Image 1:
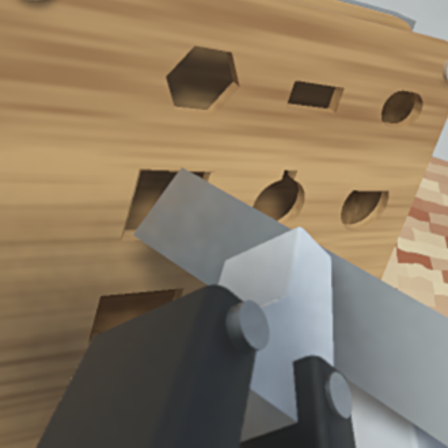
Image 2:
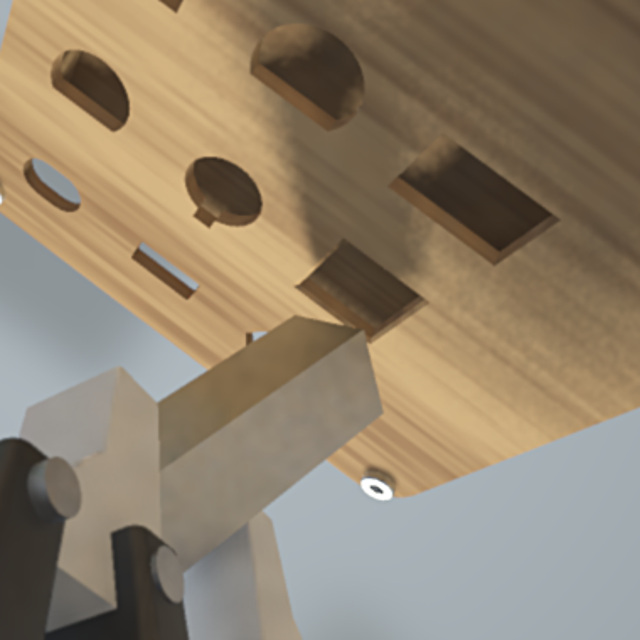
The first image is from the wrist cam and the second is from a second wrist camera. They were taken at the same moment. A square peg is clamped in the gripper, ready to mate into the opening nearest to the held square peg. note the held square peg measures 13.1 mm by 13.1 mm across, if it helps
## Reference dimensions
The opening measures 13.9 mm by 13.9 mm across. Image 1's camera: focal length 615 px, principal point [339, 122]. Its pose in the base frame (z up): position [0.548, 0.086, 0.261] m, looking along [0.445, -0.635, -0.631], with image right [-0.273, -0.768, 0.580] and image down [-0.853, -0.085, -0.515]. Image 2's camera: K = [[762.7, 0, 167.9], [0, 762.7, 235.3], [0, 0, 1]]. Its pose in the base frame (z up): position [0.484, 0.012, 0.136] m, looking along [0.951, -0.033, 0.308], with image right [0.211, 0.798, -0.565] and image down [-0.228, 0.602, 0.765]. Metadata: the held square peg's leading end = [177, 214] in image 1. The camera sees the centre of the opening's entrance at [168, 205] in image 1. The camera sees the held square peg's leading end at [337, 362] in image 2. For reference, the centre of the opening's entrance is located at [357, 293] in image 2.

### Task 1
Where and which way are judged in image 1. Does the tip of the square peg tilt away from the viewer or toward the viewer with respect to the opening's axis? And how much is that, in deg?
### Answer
12° toward

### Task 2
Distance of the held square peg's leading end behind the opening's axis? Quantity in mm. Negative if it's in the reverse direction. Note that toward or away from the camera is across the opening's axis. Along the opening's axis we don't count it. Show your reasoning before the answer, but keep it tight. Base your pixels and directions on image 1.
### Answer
Image 1: tip at [177, 214], opening at [168, 205]
Image 2: tip at [337, 362], opening at [357, 293]
Let g be the gap along the axis, d the offset away from image 1's camera, and s the offset to the right in image 1
s ≈ 0.3 mm
In image 1 it looks 2.1 mm out along the axis: 0.62 g + 0.78 d = 2.1
In image 2 it looks 10.1 mm out along the axis: 0.75 g - 0.6 d + 0.29 s = 10.1
Solving: g = 9.5 mm, d = -4.8 mm
Answer: -4.8

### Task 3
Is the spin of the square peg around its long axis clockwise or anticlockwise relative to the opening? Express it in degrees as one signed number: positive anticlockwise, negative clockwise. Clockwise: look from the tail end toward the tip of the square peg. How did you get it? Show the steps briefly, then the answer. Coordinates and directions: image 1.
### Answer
Across its tip, its midline runs from [153, 247] to [199, 182]
Matched to the opening, that would run from [168, 248] to [185, 179]
So it's rolled about 35° clockwise
Answer: -35
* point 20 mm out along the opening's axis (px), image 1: [211, 268]
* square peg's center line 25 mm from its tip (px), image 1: [290, 284]
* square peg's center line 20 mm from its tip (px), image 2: [237, 433]
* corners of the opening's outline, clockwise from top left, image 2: [297, 286], [344, 242], [424, 301], [369, 340]
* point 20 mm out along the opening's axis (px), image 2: [306, 394]
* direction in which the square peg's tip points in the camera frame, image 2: [0.77, -0.38, 0.51]
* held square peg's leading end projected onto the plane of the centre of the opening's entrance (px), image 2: [360, 317]
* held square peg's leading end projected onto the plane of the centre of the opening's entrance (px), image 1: [158, 187]
